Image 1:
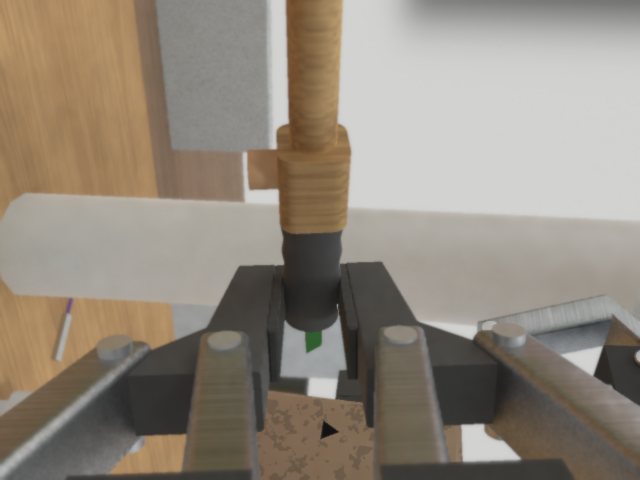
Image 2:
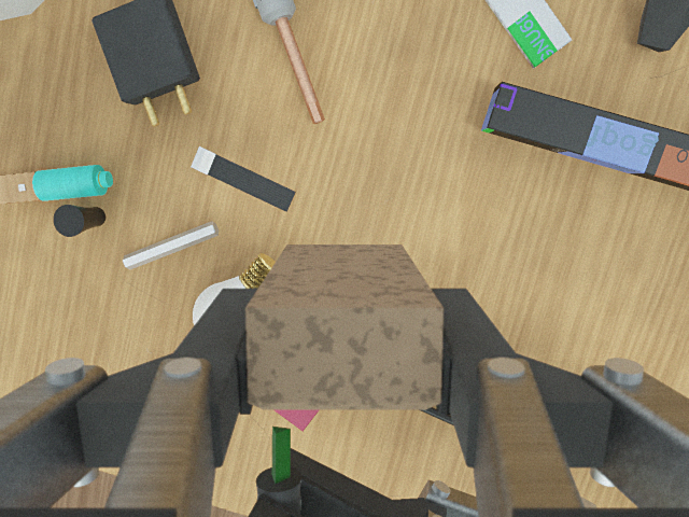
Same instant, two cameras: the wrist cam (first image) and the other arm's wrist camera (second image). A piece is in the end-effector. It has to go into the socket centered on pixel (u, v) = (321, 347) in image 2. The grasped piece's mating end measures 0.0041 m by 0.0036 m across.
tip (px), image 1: [310, 346]
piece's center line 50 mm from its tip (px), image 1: [312, 156]
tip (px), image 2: [279, 429]
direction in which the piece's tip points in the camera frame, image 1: [-0.02, 0.74, 0.68]
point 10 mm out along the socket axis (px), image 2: [321, 396]
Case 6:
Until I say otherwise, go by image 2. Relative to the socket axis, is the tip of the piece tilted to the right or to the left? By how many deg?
right, 1°
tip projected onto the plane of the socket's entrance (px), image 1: [312, 393]
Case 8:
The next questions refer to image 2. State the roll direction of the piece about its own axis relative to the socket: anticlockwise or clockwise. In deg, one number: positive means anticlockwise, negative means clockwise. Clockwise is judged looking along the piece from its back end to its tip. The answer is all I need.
13
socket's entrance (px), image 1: [327, 430]
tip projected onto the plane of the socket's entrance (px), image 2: [277, 340]
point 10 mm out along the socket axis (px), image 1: [327, 408]
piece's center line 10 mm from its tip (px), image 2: [279, 474]
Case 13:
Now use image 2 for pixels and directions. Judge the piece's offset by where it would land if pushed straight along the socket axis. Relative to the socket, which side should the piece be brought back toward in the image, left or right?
Right
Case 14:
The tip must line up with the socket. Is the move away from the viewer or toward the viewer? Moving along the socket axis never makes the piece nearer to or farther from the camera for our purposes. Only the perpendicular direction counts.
toward
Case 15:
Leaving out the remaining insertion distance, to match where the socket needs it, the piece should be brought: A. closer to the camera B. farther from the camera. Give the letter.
A
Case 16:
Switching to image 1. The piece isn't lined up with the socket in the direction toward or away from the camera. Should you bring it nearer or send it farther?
Nearer
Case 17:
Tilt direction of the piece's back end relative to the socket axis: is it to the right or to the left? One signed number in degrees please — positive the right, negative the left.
1
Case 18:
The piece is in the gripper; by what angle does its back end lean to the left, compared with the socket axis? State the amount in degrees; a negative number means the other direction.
-1
